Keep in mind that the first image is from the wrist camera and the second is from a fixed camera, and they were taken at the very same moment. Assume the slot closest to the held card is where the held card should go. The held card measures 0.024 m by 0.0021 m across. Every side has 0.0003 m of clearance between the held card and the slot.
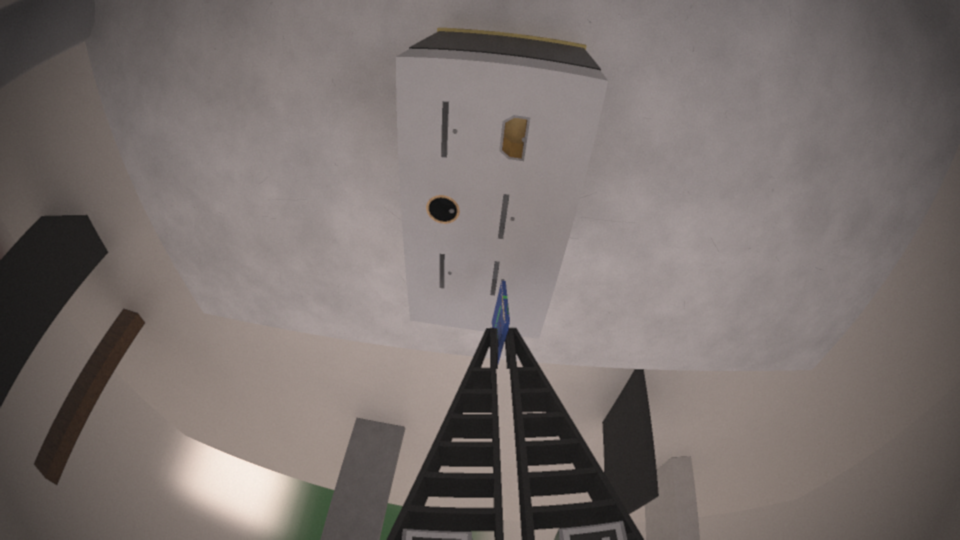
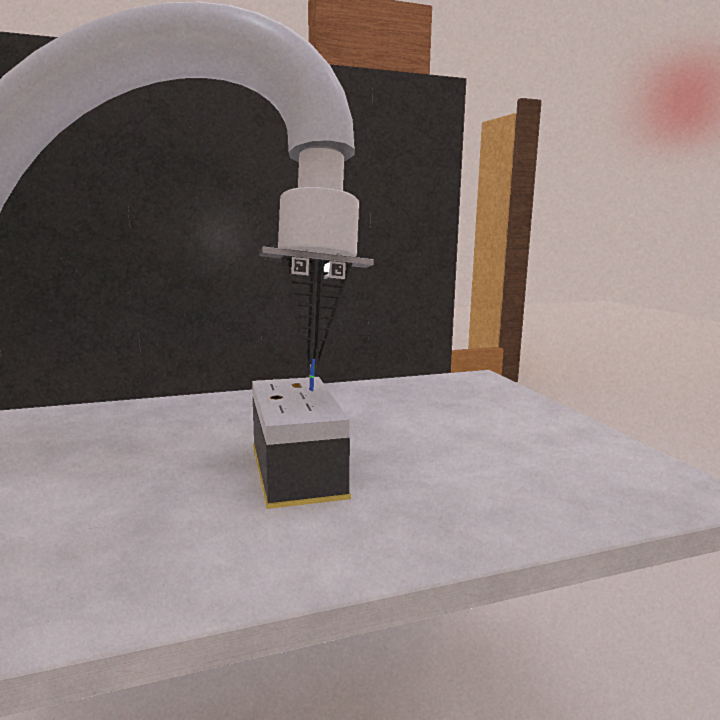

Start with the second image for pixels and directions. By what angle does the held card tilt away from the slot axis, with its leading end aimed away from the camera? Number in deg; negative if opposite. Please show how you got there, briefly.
If it were straight, the held card would be seen about 73° from end-on
It's seen about 87° from end-on
Its rear end leans 87 - 73 = 14° farther from the camera, so its leading end points closer to the camera
Final answer: -14

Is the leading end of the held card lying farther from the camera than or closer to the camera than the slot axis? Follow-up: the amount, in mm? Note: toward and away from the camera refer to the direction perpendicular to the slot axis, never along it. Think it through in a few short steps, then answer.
The second image: leading end at [311, 390], slot at [308, 407]
The first image: leading end at [498, 301], slot at [494, 279]
Let g be the gap along the axis, d the offset away from the second image's camera, and s the offset to the right in the second image
s ≈ 2.8 mm
In the second image it looks 16.4 mm out along the axis: 0.95 g + 0.32 d = 16.4
In the first image it looks 10.4 mm out along the axis: 0.69 g - 0.71 d + 0.13 s = 10.4
Solving: g = 16.6 mm, d = 2.0 mm
Final answer: 2.0 mm farther

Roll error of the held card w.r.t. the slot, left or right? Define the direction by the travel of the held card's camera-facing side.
left

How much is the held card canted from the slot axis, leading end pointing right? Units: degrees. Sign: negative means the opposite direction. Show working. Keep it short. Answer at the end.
Leading end at [311, 390]
30 mm back along its center line: [312, 360]
If it were straight, that would be at [311, 361]
The difference has a component of 1.6 px right
At about 1.0 px/mm, that's 1.6 / 1.0 = 1.6 mm
Its rear end leans asin(1.6 / 30) = 3° that way, so its leading end points left
Final answer: -3

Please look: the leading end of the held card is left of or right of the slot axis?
right

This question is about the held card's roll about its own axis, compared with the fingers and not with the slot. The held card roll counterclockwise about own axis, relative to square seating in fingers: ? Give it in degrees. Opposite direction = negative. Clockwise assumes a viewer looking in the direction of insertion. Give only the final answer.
-10

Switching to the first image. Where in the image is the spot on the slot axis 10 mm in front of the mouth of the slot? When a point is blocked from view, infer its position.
[492, 293]

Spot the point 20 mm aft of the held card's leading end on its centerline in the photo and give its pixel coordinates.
[500, 327]

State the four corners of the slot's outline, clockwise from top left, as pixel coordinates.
[494, 260], [499, 261], [494, 295], [490, 295]

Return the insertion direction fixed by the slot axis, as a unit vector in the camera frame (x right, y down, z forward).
[0.12, -0.68, 0.72]

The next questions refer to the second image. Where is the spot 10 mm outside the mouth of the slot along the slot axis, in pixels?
[308, 397]

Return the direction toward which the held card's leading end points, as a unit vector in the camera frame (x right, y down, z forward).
[-0.04, 1.00, -0.01]

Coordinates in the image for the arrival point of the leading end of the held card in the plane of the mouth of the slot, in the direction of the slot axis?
[311, 406]

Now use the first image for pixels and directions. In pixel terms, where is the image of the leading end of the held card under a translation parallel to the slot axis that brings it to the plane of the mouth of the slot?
[501, 277]
